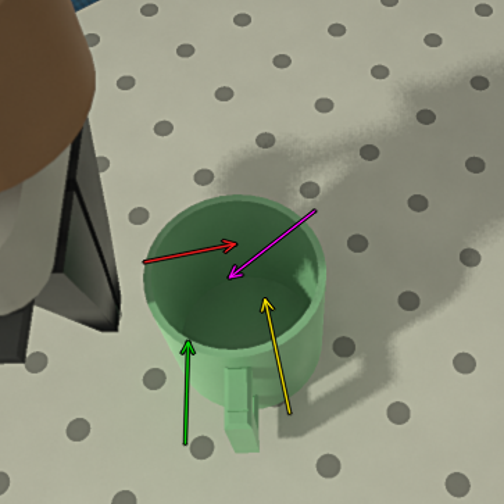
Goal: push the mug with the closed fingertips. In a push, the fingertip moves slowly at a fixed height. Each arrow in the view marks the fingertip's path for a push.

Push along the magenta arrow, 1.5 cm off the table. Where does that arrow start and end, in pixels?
From (314, 211) to (229, 277)

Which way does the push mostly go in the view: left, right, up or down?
left

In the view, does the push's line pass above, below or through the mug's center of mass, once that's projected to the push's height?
Above it

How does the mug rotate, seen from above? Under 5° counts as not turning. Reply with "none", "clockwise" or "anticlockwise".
anticlockwise
